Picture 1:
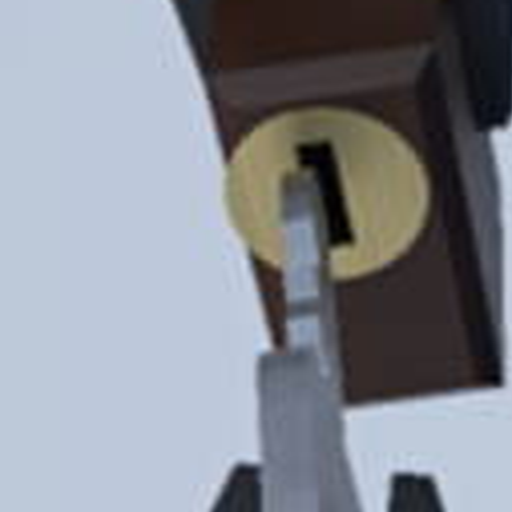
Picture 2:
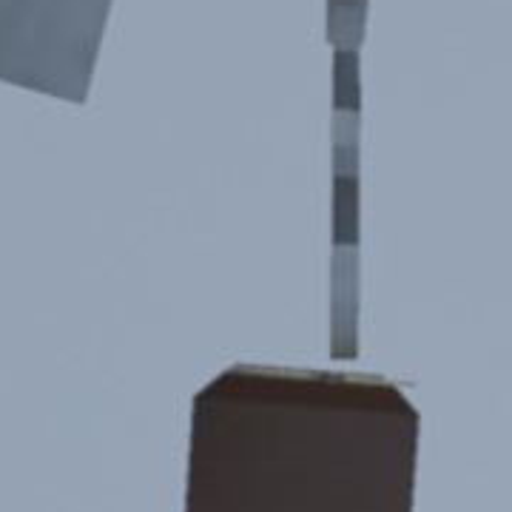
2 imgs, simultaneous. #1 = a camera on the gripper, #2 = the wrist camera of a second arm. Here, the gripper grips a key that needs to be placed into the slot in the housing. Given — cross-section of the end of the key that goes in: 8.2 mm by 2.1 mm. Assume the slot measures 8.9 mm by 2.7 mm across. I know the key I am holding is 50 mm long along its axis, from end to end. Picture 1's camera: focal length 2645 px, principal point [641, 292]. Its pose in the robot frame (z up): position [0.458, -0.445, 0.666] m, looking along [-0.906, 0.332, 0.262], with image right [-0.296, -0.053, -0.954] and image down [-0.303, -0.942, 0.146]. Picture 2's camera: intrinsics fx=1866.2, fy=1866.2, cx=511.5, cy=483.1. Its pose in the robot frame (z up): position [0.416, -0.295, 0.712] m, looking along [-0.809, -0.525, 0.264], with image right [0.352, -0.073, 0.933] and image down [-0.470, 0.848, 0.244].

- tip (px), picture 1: [301, 183]
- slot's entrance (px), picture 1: [325, 195]
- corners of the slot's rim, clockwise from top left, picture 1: [293, 144], [332, 139], [356, 244], [319, 249]
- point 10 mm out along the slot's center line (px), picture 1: [318, 273]
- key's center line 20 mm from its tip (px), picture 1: [315, 380]
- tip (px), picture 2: [344, 357]
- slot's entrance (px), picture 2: [327, 376]
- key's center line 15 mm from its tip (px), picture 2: [345, 162]
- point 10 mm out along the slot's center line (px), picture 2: [337, 246]
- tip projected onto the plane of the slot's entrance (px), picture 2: [342, 379]
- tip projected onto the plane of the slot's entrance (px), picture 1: [303, 171]
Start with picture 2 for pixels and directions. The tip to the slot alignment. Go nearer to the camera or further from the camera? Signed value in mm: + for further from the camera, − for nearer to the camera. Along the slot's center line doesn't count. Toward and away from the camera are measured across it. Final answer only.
2
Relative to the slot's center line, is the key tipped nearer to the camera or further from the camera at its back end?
further
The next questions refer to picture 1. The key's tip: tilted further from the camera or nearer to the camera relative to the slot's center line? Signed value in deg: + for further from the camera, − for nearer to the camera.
-7
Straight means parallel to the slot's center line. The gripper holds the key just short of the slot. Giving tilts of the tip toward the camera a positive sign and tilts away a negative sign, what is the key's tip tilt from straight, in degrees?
+7°
